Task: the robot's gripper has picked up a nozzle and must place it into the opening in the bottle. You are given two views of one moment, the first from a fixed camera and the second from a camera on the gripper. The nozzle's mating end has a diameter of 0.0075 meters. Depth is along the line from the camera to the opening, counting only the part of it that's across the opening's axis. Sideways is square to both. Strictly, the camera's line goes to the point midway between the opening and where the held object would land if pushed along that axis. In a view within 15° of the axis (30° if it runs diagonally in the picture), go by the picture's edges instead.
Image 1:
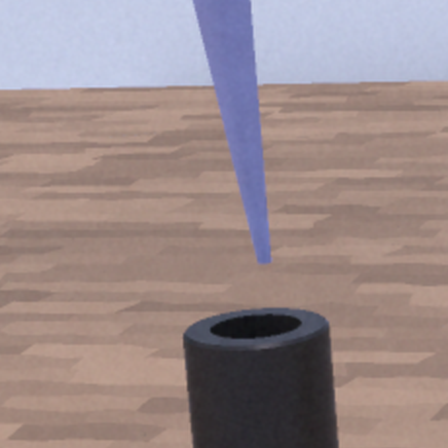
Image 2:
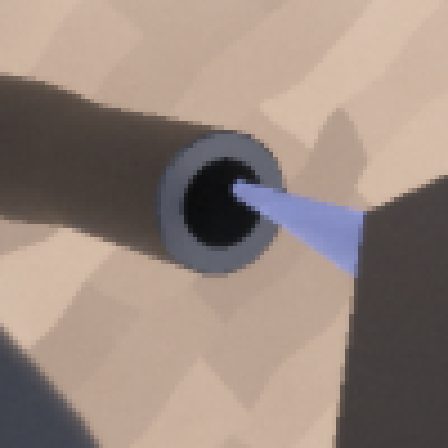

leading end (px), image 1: (264, 262)
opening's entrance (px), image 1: (255, 326)
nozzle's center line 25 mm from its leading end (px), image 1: (228, 39)
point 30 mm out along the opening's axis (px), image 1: (232, 55)
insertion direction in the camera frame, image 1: [0.07, 0.97, 0.22]
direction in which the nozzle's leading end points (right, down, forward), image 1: [0.15, 0.96, 0.24]
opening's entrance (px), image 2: (223, 203)
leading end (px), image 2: (239, 188)
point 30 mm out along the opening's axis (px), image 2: (352, 237)
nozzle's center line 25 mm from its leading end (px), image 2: (344, 236)
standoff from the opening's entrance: 7 mm
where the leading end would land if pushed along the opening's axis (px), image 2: (213, 182)
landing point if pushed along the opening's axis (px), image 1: (269, 319)

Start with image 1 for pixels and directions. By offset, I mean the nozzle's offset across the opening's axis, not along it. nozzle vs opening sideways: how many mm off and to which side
2 mm, right

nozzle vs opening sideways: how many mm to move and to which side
2 mm, left

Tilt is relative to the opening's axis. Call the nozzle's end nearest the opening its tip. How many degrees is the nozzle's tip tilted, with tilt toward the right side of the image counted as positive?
4°

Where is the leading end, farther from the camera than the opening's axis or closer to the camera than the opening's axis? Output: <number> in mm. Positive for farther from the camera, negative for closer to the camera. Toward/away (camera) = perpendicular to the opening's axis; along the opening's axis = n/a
+2
